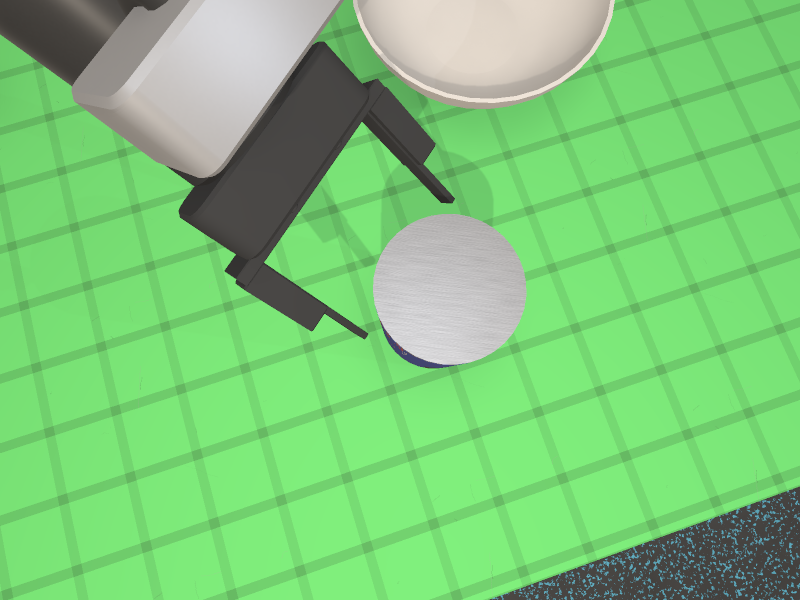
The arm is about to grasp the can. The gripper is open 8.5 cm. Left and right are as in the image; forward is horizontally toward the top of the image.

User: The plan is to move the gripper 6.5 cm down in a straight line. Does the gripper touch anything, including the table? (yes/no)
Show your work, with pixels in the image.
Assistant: Path of the gripper's tip: (406, 266) to (404, 288)
Height above the table: 8.1 cm to 1.5 cm
Nothing is in the way.
Answer: no
